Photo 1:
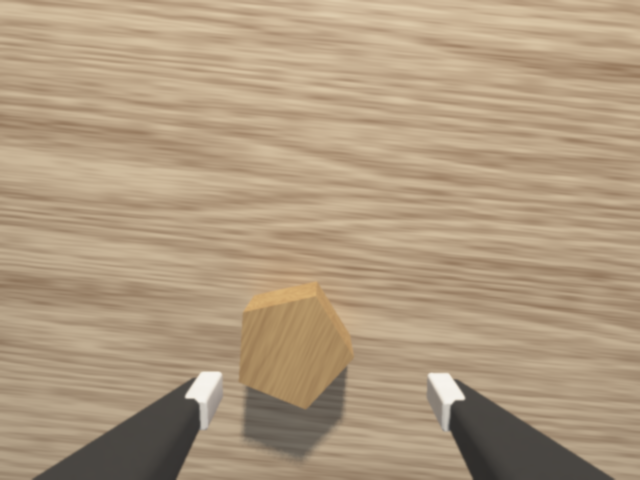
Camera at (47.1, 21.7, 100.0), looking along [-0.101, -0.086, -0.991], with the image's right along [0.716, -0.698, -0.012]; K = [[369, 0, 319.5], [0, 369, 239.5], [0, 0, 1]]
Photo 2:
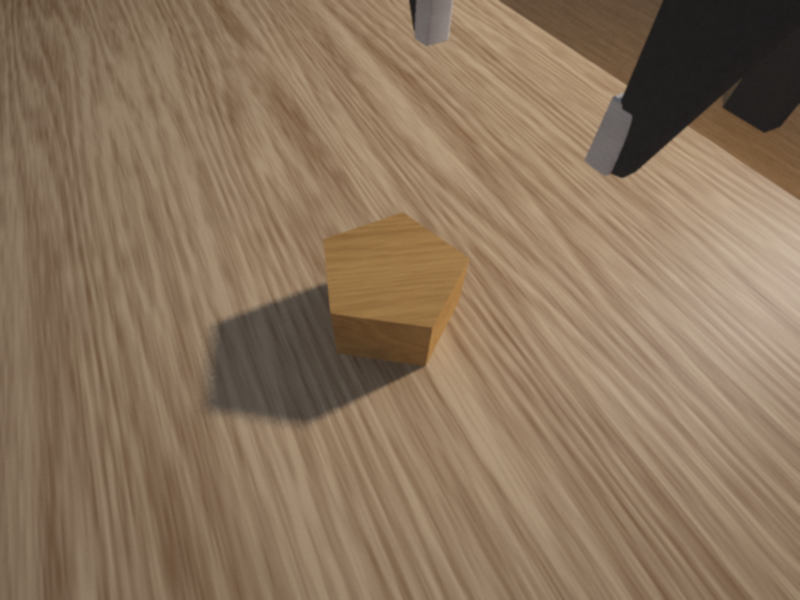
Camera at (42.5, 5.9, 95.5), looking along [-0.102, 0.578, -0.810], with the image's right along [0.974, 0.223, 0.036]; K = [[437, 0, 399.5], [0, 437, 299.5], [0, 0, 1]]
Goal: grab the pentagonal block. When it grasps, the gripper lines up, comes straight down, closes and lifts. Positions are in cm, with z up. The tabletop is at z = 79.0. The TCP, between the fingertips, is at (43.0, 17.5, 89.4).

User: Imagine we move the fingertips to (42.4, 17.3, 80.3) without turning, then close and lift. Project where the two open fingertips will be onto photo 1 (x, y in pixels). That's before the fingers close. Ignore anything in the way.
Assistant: (262, 307) and (375, 308)

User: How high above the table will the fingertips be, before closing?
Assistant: 1.3 cm

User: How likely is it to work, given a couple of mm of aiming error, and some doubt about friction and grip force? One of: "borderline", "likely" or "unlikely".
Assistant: unlikely

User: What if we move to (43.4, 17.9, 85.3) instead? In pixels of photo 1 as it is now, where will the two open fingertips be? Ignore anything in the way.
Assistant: (250, 320) and (400, 321)

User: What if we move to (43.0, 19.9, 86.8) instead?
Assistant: (195, 304) and (363, 305)

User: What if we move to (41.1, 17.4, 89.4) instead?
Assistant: (183, 426) and (382, 427)

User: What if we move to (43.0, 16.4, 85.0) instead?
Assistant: (270, 348) and (415, 349)

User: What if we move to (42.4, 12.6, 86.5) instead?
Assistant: (321, 439) and (477, 440)

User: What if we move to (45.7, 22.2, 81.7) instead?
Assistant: (234, 203) and (360, 203)

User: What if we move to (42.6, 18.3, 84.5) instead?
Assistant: (233, 319) and (375, 320)

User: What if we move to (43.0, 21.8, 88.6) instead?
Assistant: (132, 278) and (326, 279)
